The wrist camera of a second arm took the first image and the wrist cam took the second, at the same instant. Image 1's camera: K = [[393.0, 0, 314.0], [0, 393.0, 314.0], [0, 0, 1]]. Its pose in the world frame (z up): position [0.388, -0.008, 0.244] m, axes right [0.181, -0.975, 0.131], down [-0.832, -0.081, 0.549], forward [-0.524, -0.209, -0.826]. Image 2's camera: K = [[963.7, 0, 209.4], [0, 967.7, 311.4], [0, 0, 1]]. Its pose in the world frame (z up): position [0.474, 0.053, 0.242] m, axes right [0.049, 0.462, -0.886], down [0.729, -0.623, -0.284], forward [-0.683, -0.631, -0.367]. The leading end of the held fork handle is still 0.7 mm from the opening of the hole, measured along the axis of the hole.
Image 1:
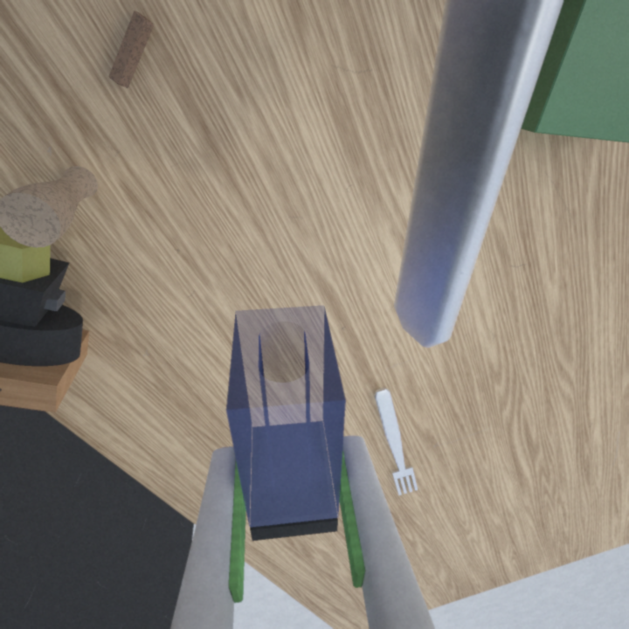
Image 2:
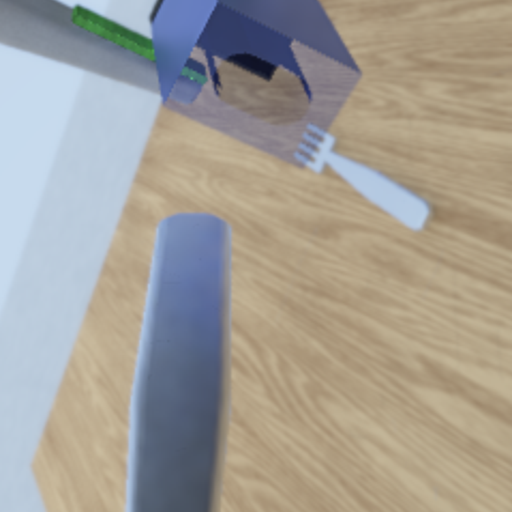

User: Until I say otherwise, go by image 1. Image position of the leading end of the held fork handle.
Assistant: [417, 333]

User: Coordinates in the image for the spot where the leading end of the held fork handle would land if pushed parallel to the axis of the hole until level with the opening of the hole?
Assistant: [417, 336]

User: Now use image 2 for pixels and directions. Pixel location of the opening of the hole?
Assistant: [262, 90]

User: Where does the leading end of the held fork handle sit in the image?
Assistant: [194, 220]

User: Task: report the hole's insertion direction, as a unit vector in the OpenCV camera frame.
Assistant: [-0.10, -0.59, 0.80]

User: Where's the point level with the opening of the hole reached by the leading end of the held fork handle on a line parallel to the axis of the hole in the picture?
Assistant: [194, 218]

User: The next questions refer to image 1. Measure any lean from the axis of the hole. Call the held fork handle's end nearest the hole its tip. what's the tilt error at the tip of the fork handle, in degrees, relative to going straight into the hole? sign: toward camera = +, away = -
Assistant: -9°

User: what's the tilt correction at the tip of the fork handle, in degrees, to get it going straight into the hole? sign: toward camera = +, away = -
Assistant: +9°

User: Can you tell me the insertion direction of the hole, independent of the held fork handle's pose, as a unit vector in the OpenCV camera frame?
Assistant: [0.00, 0.81, 0.58]

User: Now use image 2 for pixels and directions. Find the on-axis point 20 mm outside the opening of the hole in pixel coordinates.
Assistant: [283, 147]

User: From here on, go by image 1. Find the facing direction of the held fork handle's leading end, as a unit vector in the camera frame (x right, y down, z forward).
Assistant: [0.02, 0.71, 0.71]

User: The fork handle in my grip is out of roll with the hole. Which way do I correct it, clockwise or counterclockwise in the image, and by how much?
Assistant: Clockwise, by 26°.

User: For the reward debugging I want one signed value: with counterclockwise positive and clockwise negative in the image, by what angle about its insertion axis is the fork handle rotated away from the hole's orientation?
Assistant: 26°

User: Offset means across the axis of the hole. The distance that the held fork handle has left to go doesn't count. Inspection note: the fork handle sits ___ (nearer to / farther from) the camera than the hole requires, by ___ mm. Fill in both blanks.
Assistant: Farther from, 6.5 mm

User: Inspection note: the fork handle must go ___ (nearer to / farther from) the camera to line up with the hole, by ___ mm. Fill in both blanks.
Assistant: Nearer to, 6.5 mm

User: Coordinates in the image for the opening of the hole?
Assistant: [283, 349]

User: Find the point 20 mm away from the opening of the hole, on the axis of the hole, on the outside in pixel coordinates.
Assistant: [276, 248]

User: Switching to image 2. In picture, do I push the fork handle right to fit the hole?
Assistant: Yes

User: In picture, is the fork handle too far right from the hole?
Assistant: No

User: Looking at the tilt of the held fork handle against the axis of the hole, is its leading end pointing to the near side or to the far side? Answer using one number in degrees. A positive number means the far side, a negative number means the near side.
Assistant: 7

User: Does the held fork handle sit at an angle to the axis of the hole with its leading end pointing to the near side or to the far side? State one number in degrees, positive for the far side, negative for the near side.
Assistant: 7
